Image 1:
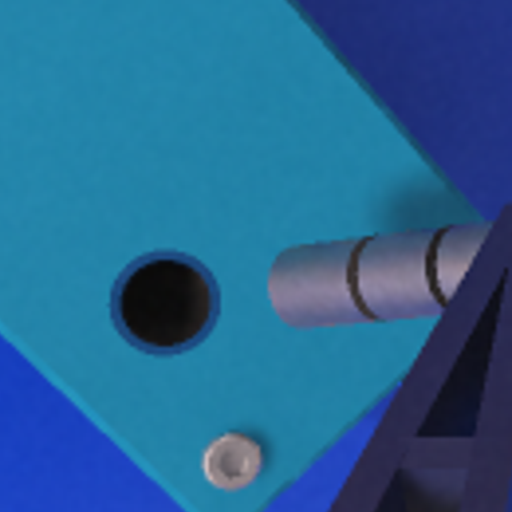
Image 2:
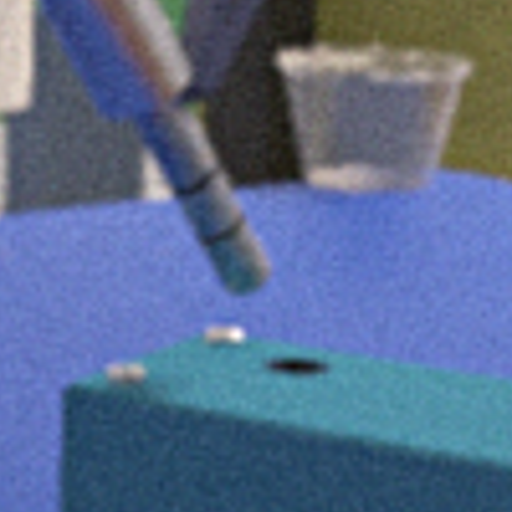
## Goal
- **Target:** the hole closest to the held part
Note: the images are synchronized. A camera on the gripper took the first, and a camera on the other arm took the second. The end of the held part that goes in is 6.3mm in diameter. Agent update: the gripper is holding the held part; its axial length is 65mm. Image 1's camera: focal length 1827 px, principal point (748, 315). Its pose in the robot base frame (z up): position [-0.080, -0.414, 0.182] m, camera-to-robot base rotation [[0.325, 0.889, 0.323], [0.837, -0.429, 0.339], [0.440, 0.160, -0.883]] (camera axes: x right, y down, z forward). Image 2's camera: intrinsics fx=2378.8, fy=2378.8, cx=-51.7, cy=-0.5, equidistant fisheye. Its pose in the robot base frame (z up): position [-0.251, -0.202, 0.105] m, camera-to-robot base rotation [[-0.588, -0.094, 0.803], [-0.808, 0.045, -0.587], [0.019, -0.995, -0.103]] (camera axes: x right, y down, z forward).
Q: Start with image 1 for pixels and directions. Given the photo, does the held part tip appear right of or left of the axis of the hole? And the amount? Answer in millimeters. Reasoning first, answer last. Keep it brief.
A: Tip at (290, 288), hole at (165, 303)
Gap along the axis ≈ 11.4 mm
Pushed straight in, it lands at (260, 267)
Its miss has a component of 96.3 px right
Scale that way ≈ 12.67 px/mm
Offset = 96.3 / 12.67 = 7.6 mm
Final answer: 7.6 mm right
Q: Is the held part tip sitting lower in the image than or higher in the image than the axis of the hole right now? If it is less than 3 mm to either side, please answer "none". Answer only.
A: none
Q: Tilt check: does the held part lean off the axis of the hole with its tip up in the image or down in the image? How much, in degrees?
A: 10° down
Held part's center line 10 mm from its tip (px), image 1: (388, 277)
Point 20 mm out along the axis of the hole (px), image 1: (210, 347)
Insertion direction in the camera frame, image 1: [-0.44, -0.16, 0.88]
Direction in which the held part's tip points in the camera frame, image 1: [-0.85, 0.07, 0.53]
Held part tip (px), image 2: (251, 283)
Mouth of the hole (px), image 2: (297, 366)
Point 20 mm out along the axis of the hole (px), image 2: (304, 207)
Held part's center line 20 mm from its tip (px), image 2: (181, 155)
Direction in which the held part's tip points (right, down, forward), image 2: [0.46, 0.80, 0.38]
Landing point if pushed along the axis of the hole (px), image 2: (246, 375)
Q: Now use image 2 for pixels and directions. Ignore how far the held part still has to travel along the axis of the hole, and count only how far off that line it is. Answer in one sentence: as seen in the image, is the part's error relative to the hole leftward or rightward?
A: Its error is leftward.
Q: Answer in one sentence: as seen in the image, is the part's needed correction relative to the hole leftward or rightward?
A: Its needed correction is rightward.
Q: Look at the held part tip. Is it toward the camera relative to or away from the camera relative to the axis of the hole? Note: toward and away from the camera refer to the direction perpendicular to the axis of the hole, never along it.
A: Toward
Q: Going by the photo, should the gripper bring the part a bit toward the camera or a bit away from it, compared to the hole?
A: A bit away from the camera, 5.2 mm.
